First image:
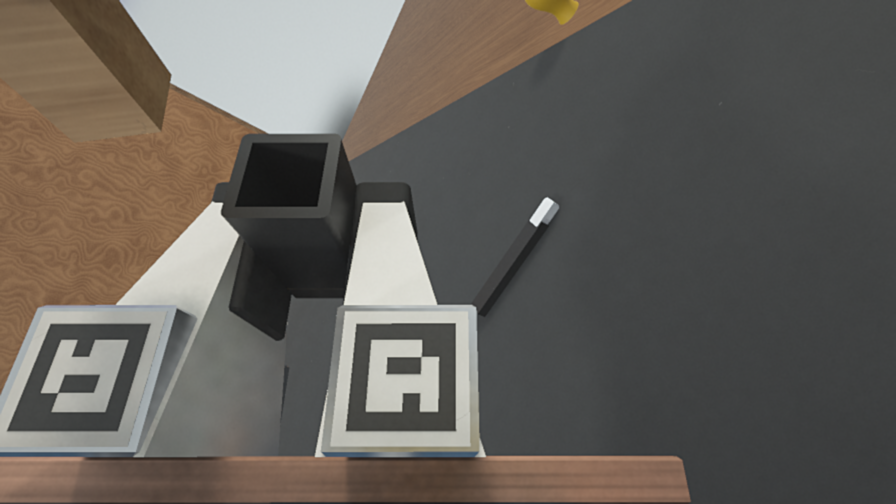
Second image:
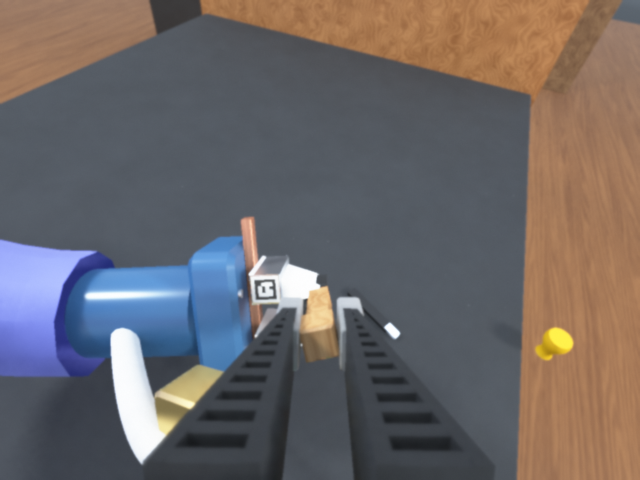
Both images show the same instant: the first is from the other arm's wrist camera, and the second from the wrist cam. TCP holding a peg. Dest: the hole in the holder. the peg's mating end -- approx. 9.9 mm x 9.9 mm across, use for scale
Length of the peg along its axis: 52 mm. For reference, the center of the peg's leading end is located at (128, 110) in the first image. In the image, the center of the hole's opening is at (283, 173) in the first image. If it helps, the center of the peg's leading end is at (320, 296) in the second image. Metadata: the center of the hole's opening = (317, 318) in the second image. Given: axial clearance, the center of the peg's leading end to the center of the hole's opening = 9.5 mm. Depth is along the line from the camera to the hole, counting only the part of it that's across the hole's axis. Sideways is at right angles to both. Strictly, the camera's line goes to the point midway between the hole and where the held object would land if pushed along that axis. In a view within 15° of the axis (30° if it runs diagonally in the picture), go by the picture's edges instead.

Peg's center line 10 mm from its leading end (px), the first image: (65, 39)
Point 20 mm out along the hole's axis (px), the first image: (214, 51)
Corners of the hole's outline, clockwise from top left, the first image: (252, 142), (328, 142), (317, 206), (234, 206)
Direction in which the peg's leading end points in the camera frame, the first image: [0.00, 0.46, 0.89]
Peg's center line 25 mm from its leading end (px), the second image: (319, 316)
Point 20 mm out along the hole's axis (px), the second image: (316, 335)
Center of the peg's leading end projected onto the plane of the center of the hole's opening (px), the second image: (320, 290)
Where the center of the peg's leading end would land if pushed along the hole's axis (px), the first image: (171, 159)

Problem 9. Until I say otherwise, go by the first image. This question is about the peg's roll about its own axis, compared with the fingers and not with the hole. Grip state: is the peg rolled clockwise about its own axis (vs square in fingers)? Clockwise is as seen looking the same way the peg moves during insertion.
No

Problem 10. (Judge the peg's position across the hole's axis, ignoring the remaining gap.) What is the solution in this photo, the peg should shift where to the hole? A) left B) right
B

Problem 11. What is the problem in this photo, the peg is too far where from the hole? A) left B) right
A

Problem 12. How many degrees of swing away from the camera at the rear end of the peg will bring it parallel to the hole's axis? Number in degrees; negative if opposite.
0.0

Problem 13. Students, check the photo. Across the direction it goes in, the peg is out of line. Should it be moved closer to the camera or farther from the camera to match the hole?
Closer

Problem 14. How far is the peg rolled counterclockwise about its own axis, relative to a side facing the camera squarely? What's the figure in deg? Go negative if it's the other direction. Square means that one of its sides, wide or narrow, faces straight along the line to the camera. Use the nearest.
-35.5

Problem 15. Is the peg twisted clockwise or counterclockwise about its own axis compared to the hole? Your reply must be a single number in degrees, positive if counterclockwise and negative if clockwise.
9.6
